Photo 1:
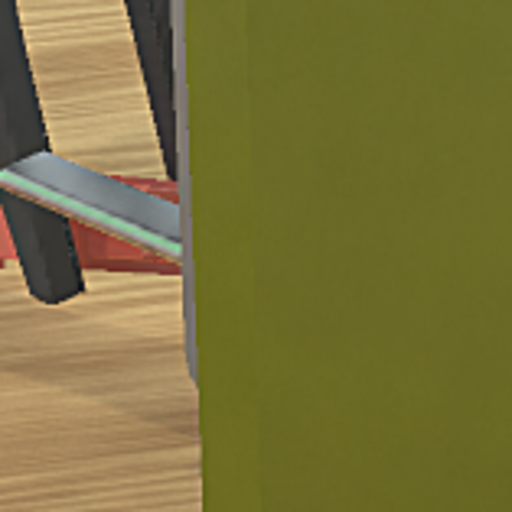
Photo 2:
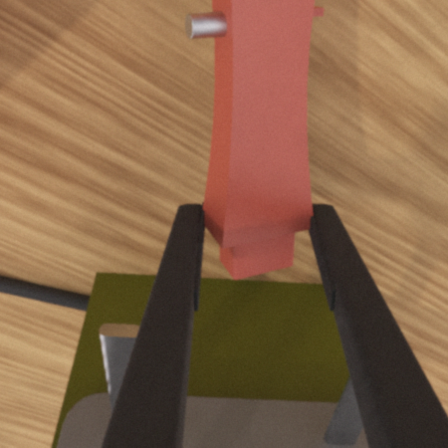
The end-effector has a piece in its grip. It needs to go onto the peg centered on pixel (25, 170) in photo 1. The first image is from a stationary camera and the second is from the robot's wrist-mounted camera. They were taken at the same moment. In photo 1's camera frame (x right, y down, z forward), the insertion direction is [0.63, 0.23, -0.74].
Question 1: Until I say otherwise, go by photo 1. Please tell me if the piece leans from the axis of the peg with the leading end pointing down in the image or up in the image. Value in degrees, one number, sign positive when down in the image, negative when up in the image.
-15
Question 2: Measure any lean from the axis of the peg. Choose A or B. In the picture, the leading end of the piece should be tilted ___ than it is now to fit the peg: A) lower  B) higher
A
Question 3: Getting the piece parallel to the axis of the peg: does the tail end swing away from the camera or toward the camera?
toward
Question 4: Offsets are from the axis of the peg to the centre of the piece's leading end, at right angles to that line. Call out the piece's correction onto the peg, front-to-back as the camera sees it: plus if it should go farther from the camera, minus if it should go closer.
-34.2 mm
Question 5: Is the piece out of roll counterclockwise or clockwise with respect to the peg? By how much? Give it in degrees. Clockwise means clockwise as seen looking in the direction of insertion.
23 deg counterclockwise
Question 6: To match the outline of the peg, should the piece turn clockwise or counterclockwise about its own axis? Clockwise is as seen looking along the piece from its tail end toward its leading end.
clockwise
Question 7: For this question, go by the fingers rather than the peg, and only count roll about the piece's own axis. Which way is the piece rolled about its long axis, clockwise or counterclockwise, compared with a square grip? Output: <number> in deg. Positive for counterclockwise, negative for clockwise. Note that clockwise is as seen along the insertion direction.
23
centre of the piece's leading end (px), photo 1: [185, 226]
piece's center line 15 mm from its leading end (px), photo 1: [106, 224]
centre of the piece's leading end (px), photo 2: [255, 262]
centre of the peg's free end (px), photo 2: [120, 330]
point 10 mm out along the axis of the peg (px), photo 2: [117, 300]
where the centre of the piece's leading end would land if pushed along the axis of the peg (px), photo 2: [255, 268]
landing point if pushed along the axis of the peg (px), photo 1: [196, 230]
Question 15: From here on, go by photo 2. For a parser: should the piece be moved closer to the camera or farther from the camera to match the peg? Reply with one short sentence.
It should be moved closer to the camera.
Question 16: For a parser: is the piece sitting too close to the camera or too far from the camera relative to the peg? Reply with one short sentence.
It is too far from the camera.
